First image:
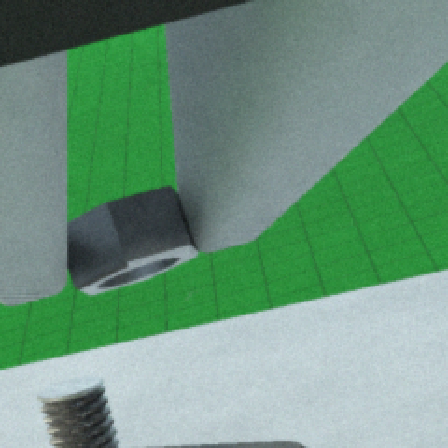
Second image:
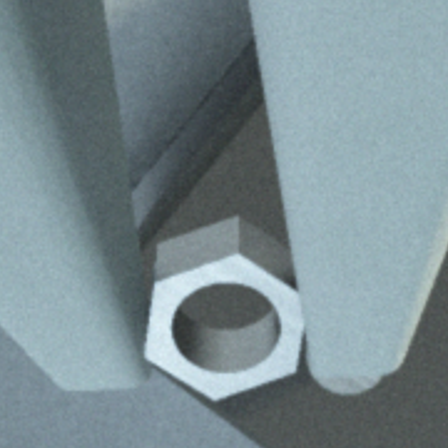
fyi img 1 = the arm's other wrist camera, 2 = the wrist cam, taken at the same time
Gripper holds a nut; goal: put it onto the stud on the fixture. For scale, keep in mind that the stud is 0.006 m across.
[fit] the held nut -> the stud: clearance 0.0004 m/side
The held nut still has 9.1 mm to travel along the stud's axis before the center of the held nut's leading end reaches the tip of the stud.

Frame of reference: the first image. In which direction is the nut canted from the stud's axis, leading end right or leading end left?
Right
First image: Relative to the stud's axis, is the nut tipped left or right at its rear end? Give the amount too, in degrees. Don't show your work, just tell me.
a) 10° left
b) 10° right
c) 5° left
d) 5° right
c
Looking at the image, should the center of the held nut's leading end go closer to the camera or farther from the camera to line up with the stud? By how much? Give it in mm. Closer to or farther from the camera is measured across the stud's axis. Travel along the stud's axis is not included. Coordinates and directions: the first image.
Farther, 7.1 mm
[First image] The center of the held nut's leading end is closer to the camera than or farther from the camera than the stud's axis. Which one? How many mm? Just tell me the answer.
Closer, 7.1 mm
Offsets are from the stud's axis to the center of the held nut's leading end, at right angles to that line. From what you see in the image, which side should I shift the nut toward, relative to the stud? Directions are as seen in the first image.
The left
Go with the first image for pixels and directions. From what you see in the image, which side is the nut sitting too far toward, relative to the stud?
The right
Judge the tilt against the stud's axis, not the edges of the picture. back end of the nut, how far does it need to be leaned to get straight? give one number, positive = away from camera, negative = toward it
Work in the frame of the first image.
-18°
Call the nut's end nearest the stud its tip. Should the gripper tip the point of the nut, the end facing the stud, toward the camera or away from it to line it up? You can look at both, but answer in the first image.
Away from it
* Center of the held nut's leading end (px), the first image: (138, 273)
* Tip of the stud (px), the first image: (69, 386)
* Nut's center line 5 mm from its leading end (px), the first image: (118, 212)
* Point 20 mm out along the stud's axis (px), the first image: (7, 151)
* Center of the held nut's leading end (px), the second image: (226, 286)
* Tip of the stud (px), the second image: (347, 356)
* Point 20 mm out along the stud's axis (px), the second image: (336, 443)
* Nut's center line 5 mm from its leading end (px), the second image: (226, 327)
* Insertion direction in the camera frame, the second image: [-0.09, -0.18, 0.98]
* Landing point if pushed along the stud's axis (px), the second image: (238, 255)
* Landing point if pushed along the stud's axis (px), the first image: (165, 382)
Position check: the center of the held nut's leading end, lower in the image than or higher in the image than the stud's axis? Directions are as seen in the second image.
Higher
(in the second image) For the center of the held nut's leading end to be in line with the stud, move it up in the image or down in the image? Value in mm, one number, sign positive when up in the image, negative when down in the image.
-7.4
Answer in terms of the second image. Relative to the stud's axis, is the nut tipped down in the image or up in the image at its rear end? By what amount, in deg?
Down, 18°
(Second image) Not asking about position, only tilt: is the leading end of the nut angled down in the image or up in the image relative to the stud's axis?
Up
